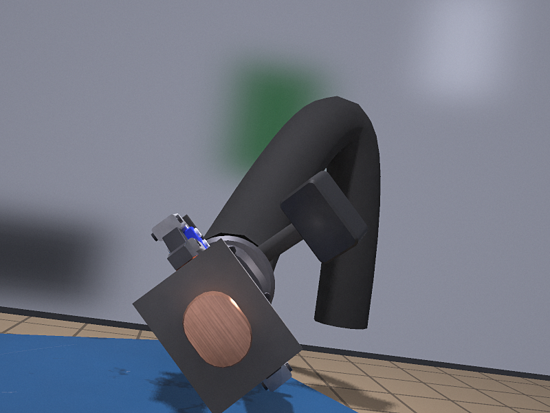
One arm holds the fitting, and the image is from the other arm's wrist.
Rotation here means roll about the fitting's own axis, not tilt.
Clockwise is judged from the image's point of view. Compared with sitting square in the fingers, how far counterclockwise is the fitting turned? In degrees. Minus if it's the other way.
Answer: 0
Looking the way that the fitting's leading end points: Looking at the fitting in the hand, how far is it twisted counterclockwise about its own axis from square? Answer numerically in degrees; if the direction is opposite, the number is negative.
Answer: 0
